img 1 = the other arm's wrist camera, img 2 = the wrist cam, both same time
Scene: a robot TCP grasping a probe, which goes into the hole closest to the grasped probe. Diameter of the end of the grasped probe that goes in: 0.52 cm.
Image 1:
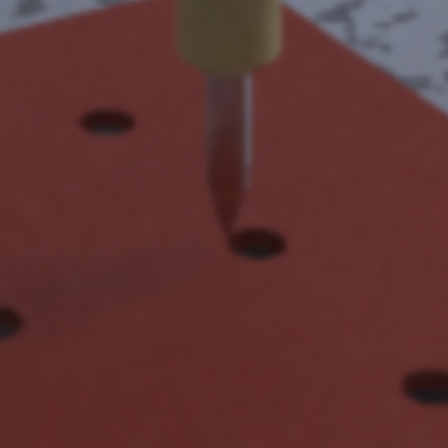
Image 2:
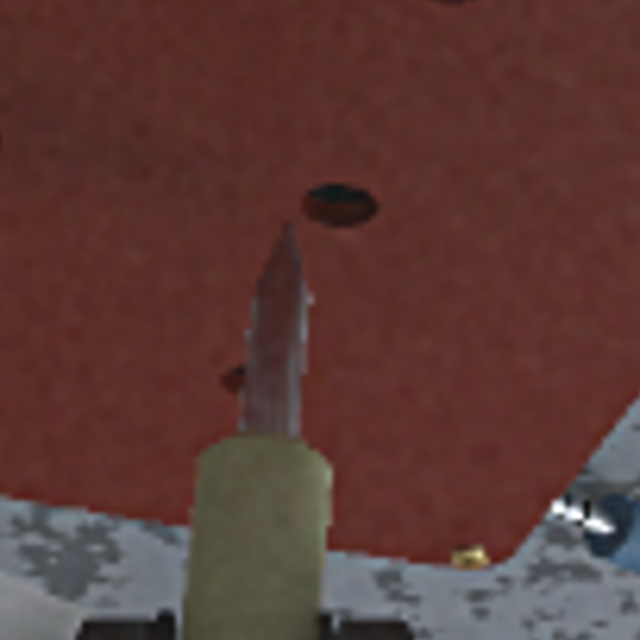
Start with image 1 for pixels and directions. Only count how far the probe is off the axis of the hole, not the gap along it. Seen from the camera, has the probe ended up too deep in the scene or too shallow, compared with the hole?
Too shallow

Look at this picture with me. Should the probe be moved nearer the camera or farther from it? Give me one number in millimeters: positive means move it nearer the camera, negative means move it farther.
-3.0 mm

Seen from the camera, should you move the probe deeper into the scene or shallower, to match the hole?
Deeper

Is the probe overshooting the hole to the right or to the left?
left

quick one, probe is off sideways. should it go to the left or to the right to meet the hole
to the right
